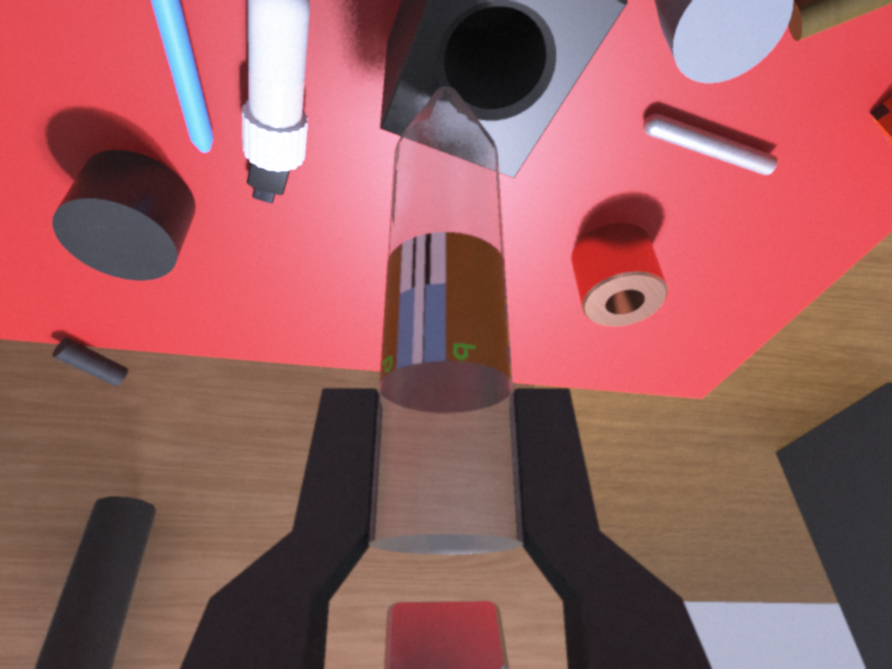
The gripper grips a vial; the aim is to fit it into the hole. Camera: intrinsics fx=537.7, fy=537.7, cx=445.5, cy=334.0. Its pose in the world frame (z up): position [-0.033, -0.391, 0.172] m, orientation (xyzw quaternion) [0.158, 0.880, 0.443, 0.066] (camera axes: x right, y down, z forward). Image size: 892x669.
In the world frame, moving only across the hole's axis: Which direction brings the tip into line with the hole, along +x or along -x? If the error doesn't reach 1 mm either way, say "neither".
-x
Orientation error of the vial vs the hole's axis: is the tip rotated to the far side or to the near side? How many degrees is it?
near side, 8°
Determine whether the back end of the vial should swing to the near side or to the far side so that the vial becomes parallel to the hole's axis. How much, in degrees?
near side, 8°
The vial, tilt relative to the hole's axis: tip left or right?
right
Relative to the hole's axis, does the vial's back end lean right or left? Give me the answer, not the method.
left
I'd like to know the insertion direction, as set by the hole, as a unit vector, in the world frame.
[0.00, 0.00, -1.00]
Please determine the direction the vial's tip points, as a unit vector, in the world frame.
[-0.07, -0.13, -0.99]
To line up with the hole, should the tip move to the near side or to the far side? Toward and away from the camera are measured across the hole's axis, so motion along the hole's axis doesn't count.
near side
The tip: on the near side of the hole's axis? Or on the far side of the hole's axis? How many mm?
far side, 5.1 mm
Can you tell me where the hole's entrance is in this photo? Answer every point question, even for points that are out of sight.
(495, 65)
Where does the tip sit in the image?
(446, 97)
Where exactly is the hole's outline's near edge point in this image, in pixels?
(492, 10)
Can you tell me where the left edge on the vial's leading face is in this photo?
(434, 98)
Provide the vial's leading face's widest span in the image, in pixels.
24 px
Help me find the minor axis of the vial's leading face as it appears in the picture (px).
21 px
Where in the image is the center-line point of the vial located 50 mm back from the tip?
(446, 266)
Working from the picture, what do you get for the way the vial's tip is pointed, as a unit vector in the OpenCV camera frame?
[0.00, -0.88, 0.48]
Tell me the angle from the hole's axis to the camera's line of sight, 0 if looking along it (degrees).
27°
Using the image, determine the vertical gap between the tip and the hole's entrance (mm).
1.5 mm
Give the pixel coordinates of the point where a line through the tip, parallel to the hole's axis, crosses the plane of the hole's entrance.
(445, 93)
